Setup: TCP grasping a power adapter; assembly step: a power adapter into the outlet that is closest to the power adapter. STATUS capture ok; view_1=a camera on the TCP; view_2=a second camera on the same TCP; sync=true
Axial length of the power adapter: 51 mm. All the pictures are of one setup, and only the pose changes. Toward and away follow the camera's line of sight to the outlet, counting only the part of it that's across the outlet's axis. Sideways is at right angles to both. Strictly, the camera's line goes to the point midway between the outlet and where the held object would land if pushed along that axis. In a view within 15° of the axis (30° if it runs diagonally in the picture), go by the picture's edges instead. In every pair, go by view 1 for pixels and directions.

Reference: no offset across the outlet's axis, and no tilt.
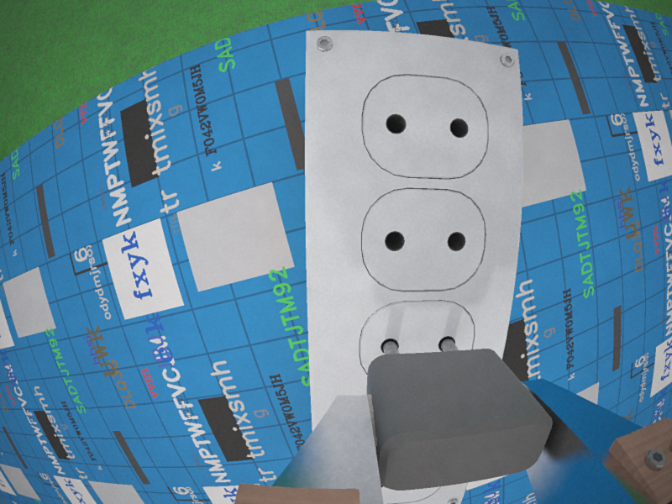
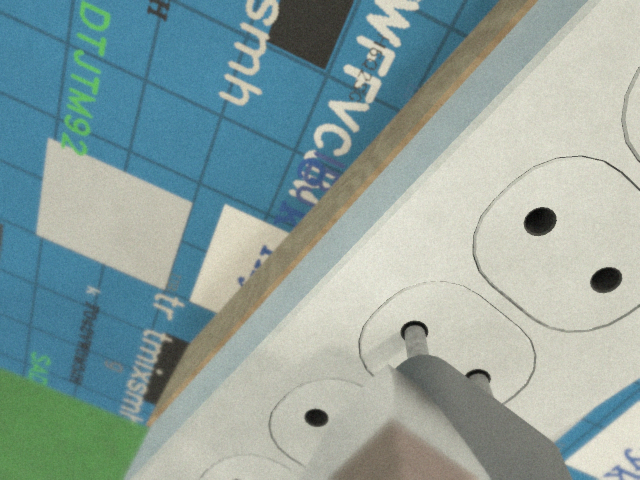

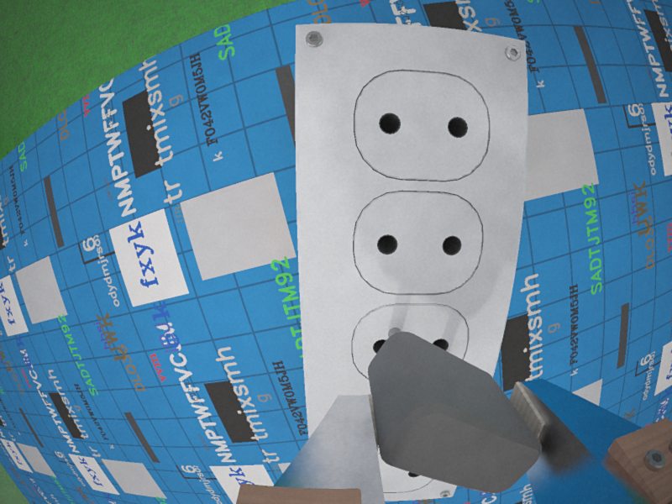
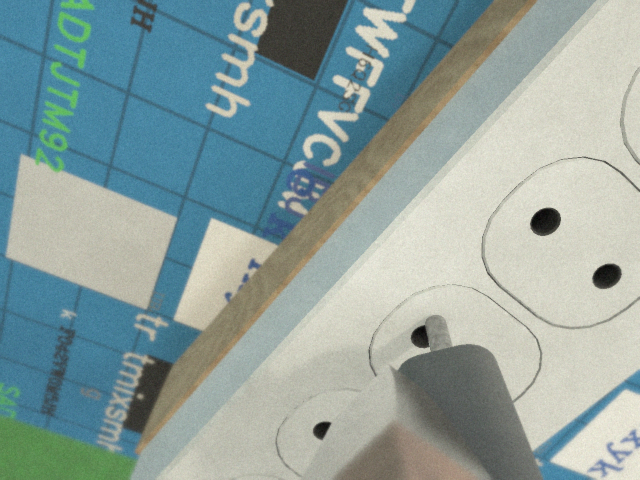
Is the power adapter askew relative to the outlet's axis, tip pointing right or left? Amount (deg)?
Left, 4°

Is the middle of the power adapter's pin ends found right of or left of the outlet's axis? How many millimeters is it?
Right, 2.4 mm

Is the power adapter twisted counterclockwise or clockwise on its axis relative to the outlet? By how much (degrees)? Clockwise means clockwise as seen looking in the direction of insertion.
Clockwise, 30°

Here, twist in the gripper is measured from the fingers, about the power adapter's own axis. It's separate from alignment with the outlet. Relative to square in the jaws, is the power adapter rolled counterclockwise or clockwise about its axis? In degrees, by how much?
Clockwise, 30°

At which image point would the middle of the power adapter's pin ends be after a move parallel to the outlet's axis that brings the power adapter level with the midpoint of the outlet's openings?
(418, 345)

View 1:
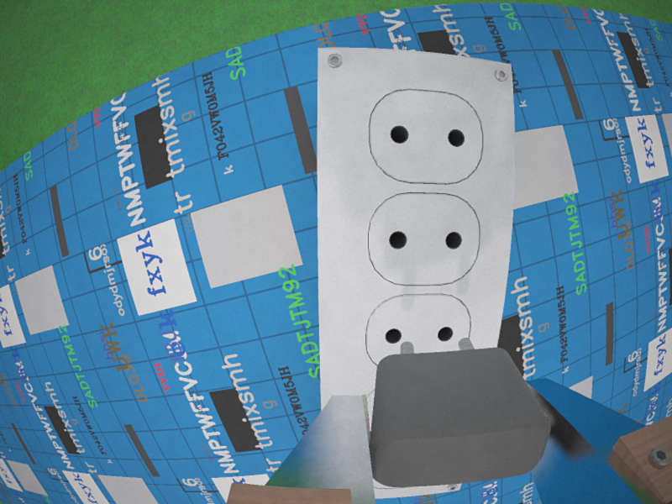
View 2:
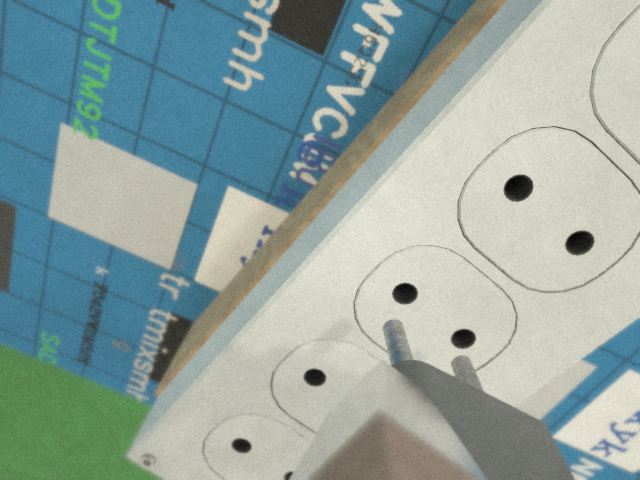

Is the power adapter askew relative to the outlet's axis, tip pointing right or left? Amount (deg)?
Right, 7°

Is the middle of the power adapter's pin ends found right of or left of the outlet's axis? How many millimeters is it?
Right, 3.2 mm

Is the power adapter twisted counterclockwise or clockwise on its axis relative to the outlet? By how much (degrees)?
Counterclockwise, 5°

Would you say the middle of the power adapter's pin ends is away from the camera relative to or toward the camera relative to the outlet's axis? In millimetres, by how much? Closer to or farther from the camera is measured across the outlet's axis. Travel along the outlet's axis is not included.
0.0 mm

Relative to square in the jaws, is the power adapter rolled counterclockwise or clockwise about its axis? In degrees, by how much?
Counterclockwise, 5°

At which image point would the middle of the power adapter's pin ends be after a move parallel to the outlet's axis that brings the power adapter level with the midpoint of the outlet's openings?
(427, 330)
